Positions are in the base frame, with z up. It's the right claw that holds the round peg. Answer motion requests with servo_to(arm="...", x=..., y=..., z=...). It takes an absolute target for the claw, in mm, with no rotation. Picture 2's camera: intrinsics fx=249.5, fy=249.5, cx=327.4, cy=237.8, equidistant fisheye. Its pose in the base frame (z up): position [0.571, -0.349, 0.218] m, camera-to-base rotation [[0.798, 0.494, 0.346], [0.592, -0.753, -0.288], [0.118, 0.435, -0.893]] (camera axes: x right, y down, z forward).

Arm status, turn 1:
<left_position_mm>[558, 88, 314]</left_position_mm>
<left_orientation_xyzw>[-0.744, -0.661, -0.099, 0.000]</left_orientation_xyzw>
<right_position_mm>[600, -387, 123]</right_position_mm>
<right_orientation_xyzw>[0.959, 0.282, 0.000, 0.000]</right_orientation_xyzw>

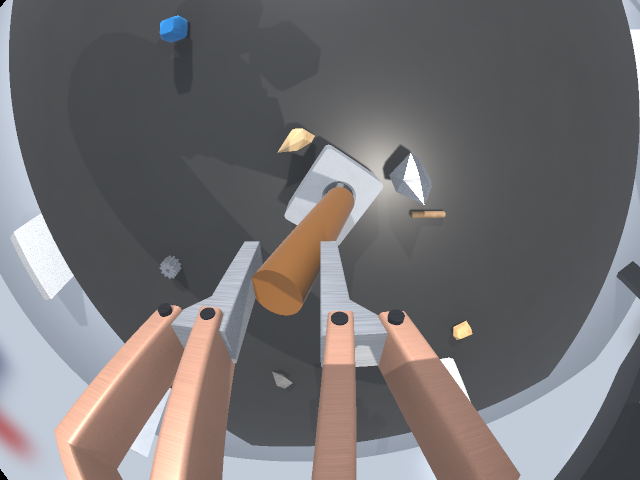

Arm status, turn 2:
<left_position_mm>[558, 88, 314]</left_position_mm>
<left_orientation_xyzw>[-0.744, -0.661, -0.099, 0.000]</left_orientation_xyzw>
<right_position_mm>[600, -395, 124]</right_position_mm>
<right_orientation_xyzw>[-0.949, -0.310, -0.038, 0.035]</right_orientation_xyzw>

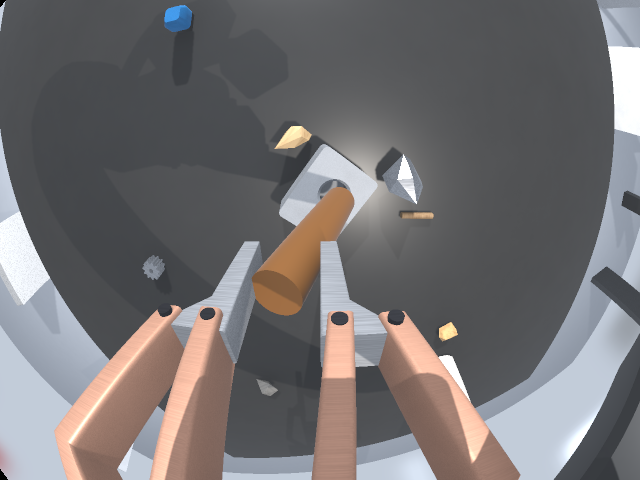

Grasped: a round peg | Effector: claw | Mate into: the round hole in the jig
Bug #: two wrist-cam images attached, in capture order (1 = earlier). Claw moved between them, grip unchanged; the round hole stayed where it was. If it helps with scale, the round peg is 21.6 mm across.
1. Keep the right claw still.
servo_to(arm="right", x=600, y=-395, z=124)
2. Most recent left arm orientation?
[-0.744, -0.661, -0.099, 0.000]
